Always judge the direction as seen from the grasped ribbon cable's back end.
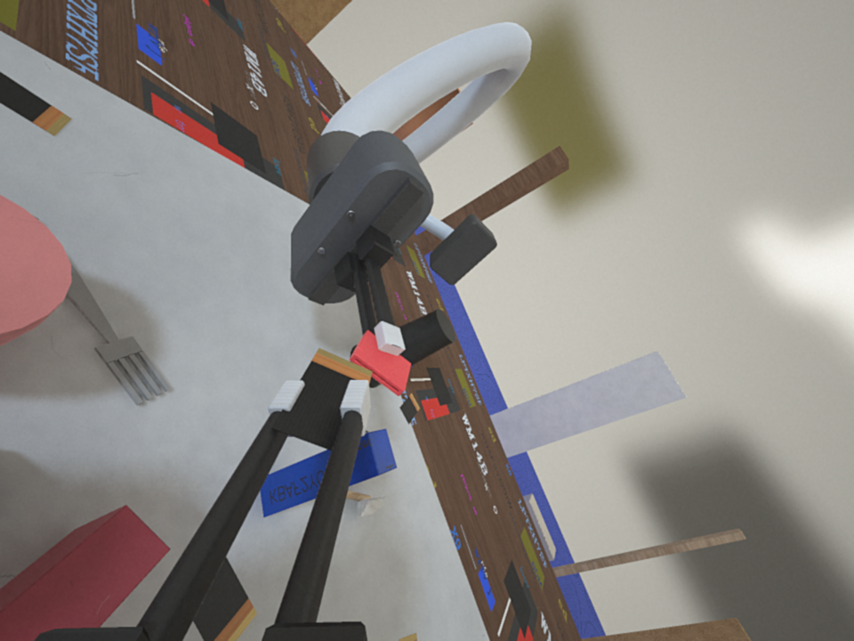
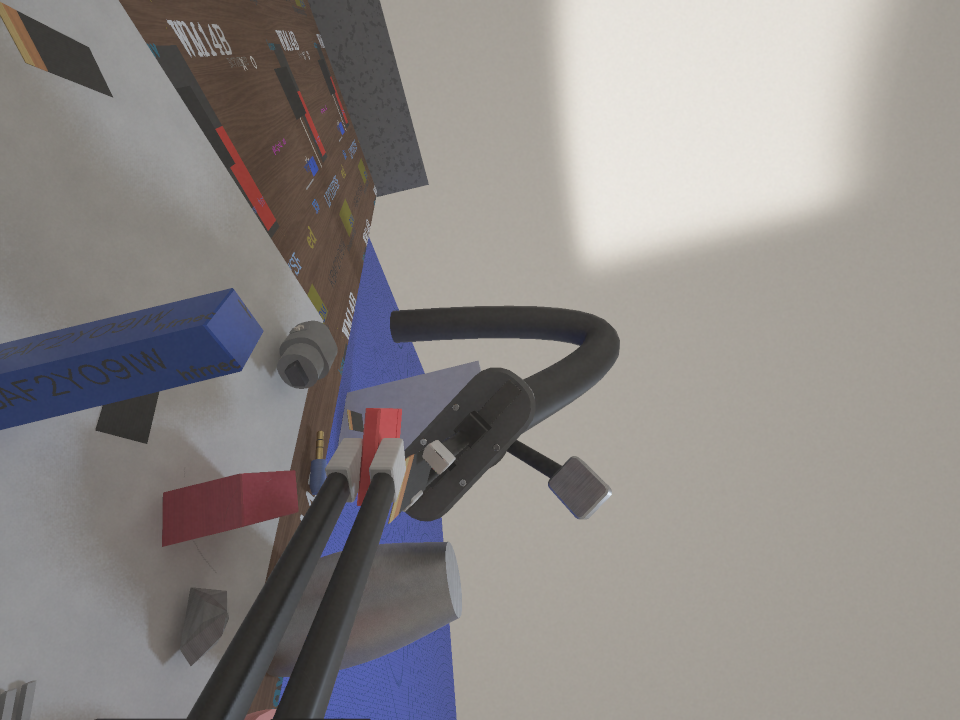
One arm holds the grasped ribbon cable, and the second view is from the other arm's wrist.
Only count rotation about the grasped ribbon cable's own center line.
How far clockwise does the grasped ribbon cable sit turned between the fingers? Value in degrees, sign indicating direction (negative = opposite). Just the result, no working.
29

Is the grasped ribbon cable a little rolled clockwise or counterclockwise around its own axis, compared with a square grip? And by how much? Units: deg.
clockwise, 29°
